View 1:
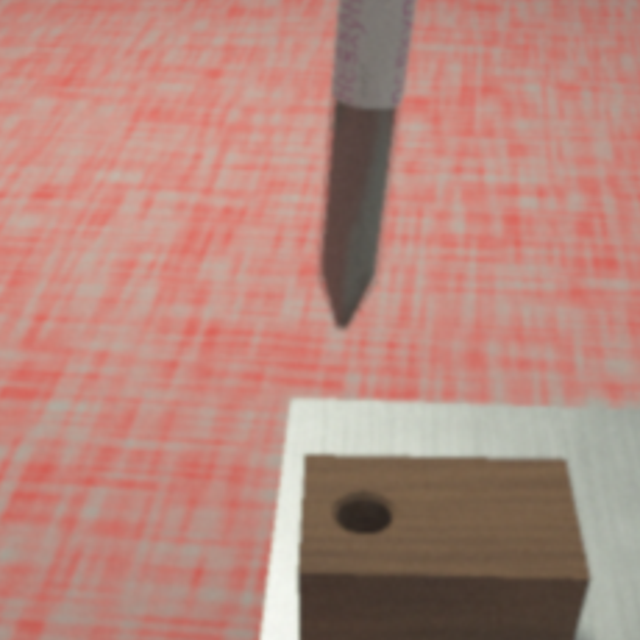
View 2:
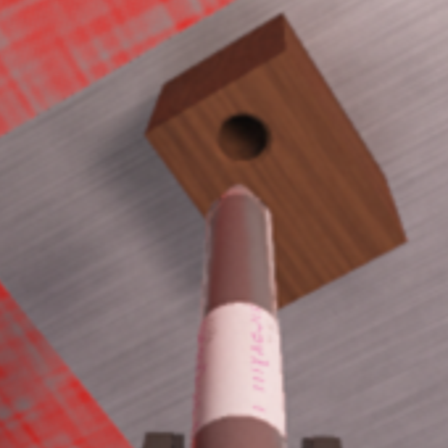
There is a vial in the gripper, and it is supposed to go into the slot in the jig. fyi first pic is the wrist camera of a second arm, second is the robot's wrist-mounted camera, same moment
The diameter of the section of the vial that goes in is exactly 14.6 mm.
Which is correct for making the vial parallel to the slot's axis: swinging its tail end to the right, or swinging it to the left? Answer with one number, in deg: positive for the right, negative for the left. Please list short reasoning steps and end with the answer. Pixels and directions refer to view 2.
Tip at (238, 190)
50 mm back along its center line: (238, 335)
If it were straight, that would be at (230, 316)
The difference has a component of 9.7 px to the right
At about 5.51 px/mm, that's 9.7 / 5.51 = 1.8 mm
Its tail end leans asin(1.8 / 50) = 2° that way, so its tip points to the left
So: -2

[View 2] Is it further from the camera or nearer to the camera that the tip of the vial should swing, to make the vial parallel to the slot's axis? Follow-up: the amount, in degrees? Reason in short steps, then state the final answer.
If it were straight, the vial would be seen about 27° from end-on
It's seen about 31° from end-on
Its tail end leans 31 - 27 = 4° further from the camera, so its tip points nearer to the camera
So: Further, 4 degrees

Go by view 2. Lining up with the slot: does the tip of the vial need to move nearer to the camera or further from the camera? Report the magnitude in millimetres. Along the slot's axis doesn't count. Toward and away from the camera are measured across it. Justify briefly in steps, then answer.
View 2: tip at (238, 190), slot at (242, 139)
View 1: tip at (341, 327), slot at (364, 512)
Let g be the gap along the axis, d the offset away from view 2's camera, and s the offset to the right in view 2
s ≈ -0.2 mm
In view 2 it looks 12.2 mm out along the axis: 0.39 g + 0.92 d = 12.2
In view 1 it looks 42.7 mm out along the axis: 0.78 g - 0.35 d + 0.51 s = 42.7
Solving: g = 51.1 mm, d = -8.4 mm
So: Further, 8.4 mm
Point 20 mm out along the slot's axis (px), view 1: (366, 450)
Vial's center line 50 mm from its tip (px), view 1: (367, 94)
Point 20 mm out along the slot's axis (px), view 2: (240, 167)
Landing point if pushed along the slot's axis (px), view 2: (243, 114)
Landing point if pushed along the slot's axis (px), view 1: (339, 501)

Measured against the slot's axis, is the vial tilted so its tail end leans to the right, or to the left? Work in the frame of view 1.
Right

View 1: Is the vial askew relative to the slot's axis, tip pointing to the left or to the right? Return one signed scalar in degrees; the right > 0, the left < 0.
-5

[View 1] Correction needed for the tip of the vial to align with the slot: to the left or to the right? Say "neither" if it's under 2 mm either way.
Right

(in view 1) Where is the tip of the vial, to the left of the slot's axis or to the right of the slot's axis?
Left
